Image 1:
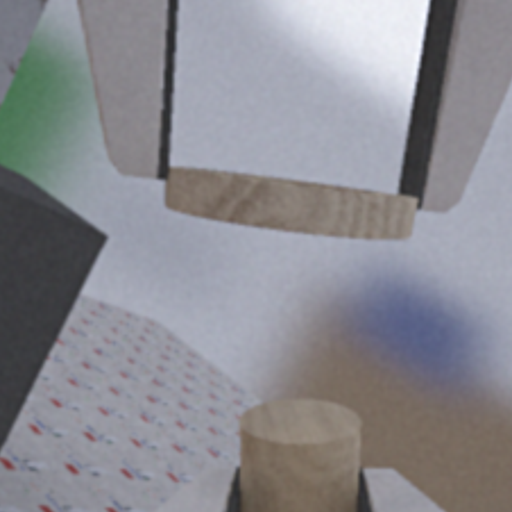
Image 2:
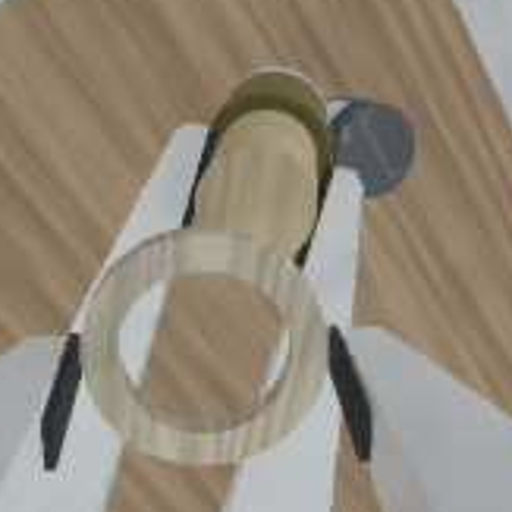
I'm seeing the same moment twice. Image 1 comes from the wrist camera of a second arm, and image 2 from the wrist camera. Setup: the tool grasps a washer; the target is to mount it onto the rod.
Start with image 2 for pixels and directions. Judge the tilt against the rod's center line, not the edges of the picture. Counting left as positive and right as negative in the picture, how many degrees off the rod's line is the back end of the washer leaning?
-6°
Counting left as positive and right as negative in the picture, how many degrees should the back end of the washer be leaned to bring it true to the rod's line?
6°
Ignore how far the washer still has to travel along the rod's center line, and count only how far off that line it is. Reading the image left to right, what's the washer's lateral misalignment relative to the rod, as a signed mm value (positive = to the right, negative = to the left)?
-2.6 mm
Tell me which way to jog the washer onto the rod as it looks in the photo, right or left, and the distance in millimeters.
Right, 2.6 millimeters
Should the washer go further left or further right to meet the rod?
right
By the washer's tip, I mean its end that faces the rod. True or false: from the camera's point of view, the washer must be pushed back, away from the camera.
False
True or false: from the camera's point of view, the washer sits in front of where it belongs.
False
